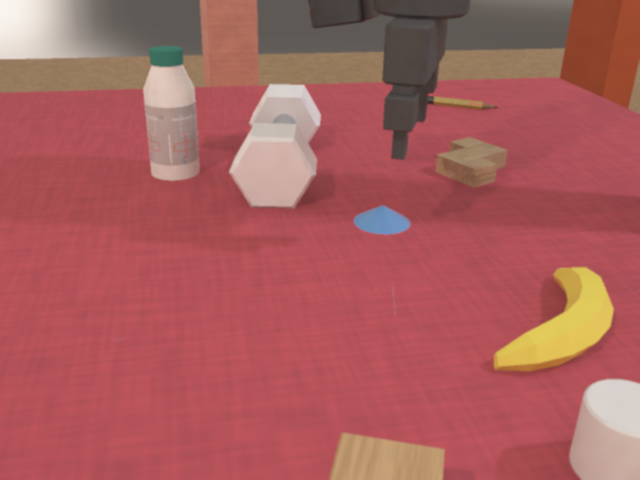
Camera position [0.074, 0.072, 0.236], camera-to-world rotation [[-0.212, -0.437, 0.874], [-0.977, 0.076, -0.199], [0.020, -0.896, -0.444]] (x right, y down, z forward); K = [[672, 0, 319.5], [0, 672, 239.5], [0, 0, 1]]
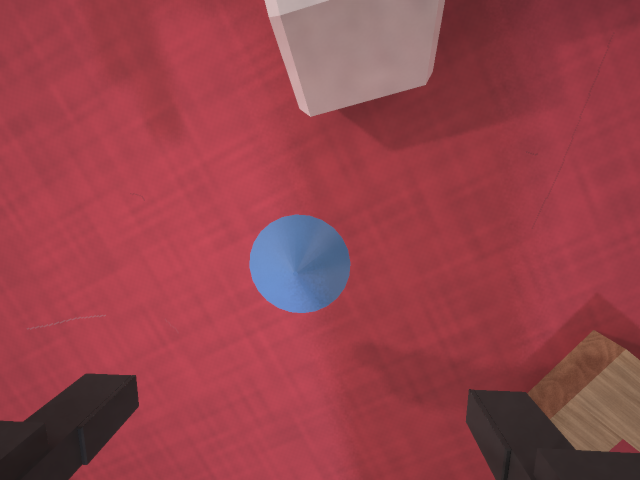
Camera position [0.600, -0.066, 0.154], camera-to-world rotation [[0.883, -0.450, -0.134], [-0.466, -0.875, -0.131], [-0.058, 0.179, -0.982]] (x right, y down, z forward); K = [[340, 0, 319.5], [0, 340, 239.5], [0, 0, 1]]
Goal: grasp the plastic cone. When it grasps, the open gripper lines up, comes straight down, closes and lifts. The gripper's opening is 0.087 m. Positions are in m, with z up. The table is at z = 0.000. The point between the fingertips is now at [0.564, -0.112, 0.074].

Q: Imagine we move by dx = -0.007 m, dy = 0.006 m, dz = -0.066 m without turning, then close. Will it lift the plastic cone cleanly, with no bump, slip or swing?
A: No.

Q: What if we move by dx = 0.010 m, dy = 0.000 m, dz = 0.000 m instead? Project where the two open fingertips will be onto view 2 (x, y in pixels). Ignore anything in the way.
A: [167, 376] and [502, 390]

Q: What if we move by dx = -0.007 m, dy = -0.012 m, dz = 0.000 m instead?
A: [139, 434] and [458, 451]
